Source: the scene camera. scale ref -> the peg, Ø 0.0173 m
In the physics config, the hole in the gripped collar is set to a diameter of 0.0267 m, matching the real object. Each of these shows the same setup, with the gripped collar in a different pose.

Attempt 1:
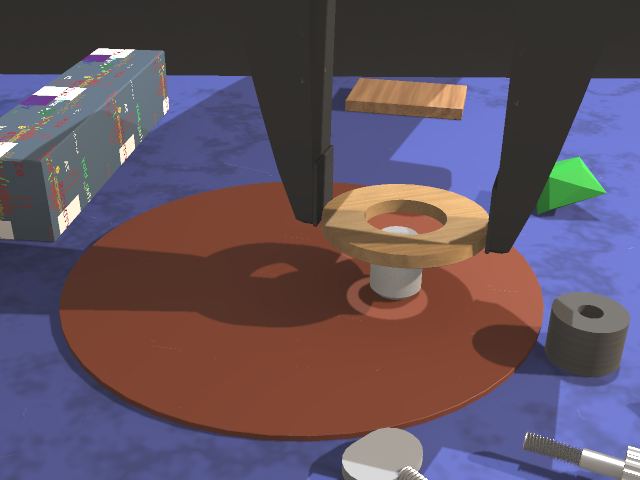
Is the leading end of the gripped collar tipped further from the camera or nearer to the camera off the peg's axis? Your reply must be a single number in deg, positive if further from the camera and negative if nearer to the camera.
-1
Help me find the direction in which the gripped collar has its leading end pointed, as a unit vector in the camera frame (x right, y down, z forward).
[-0.01, 0.89, 0.45]

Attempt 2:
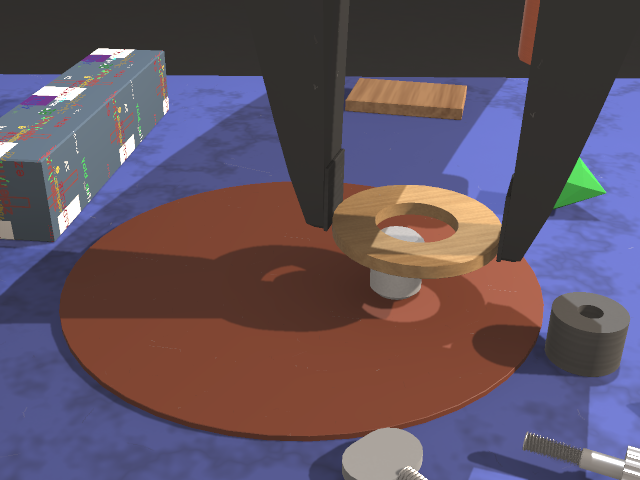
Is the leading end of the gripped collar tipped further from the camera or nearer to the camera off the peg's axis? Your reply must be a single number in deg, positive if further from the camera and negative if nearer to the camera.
2
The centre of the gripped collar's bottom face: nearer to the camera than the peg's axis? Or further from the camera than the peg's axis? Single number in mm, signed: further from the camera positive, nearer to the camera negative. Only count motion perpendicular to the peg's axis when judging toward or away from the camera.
-1.1
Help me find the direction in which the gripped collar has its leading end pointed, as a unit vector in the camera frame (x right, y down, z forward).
[-0.02, 0.87, 0.50]
